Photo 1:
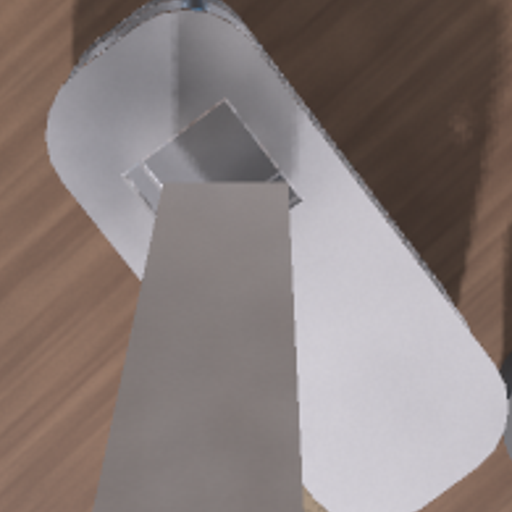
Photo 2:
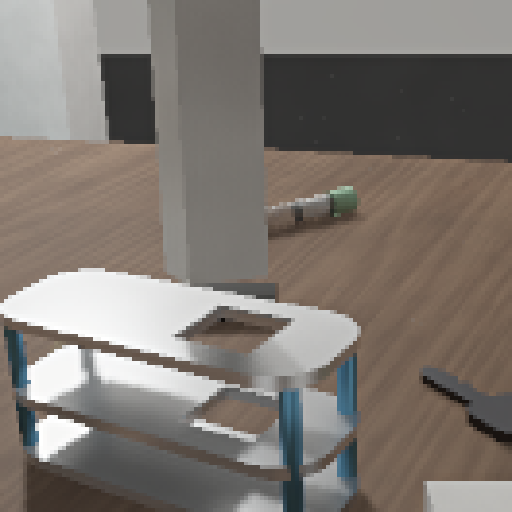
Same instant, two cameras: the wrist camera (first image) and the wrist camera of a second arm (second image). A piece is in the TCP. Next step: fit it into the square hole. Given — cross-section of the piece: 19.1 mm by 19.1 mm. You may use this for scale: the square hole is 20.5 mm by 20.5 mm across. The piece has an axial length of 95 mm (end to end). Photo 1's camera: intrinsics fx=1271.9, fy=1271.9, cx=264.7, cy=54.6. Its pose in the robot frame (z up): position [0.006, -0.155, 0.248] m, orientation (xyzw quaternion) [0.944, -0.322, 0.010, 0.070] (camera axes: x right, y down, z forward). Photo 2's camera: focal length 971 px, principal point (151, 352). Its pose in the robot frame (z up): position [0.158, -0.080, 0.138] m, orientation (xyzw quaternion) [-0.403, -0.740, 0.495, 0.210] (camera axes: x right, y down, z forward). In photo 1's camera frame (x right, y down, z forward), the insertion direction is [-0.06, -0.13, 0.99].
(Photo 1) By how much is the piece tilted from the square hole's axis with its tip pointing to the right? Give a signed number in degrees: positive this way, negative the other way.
4
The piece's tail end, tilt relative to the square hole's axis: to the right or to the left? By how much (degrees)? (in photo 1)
4° left
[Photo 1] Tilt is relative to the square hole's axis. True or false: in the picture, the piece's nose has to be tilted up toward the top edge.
False
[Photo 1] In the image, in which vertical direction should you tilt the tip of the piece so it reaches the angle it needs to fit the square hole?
Down
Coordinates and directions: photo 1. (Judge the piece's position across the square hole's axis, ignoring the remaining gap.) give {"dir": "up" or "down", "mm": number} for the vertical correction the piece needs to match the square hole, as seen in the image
{"dir": "up", "mm": 5.5}
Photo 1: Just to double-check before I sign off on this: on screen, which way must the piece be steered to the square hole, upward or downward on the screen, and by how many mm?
Upward, 5.5 mm
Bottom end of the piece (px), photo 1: (226, 240)
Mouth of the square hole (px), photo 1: (212, 187)
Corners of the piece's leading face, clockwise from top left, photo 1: (162, 182), (288, 182), (287, 297), (165, 297)
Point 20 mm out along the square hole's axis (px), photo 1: (215, 218)
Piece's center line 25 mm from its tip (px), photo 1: (220, 315)
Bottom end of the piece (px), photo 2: (215, 274)
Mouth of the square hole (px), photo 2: (233, 328)
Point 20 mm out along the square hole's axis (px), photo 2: (228, 248)
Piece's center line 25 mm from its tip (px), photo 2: (210, 167)
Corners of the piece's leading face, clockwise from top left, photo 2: (165, 271), (238, 262), (268, 276), (189, 286)
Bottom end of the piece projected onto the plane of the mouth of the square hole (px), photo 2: (218, 321)
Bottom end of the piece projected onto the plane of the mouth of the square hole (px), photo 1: (223, 220)
